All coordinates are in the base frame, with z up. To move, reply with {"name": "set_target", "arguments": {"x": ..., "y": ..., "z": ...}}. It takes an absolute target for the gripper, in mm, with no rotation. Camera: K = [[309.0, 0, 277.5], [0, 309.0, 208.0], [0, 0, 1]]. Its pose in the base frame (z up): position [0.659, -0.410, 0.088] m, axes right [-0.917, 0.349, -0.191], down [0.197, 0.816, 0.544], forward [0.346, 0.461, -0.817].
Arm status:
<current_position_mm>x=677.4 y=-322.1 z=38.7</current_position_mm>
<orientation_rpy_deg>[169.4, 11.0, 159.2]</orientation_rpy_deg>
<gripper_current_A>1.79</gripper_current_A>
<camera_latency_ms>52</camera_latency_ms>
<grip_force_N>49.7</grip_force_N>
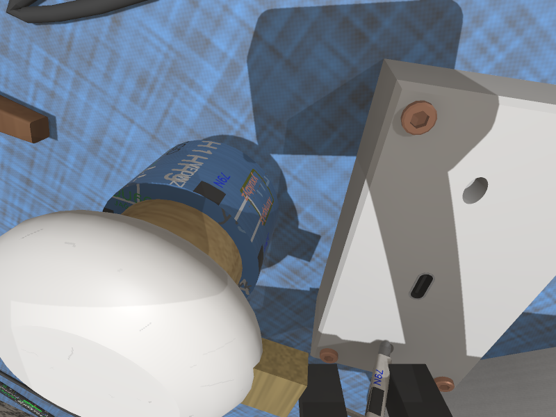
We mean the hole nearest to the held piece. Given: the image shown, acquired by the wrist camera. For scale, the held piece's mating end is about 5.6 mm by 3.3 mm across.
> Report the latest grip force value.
49.7 N
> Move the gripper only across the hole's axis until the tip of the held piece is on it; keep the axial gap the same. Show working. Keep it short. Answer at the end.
Now at x=677.4 y=-322.1 z=38.7
Move by x=0.1 y=2.2 z=0.0
x: 677.4 + 0.1 = 677.5
y: -322.1 + 2.2 = -319.9
z: 38.7 + 0.0 = 38.7
Answer: {"name": "set_target", "arguments": {"x": 677.5, "y": -319.9, "z": 38.7}}
